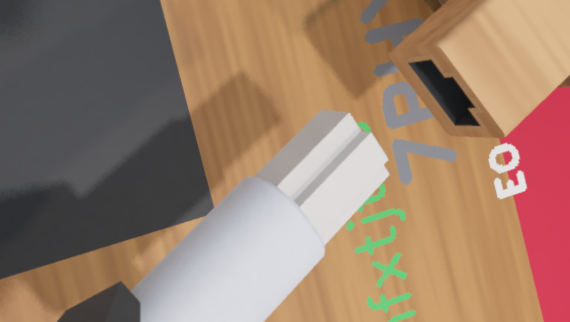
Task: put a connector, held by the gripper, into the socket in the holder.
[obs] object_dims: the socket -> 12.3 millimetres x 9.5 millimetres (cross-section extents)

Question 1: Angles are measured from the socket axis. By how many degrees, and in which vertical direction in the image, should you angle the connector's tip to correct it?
4° down

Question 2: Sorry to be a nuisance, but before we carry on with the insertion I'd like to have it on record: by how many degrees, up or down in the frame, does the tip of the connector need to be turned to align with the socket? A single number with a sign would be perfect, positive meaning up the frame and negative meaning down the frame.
-4°

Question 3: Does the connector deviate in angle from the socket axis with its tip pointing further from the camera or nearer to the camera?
Further

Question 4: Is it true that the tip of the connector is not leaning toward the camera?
Yes

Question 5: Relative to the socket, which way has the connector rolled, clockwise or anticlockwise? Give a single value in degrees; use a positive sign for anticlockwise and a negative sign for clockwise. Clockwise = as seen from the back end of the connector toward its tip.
-13
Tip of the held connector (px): (356, 140)
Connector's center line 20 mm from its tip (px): (260, 240)
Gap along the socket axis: 15 mm
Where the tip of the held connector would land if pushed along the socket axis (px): (428, 74)
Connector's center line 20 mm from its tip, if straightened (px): (252, 235)
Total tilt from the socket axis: 8°
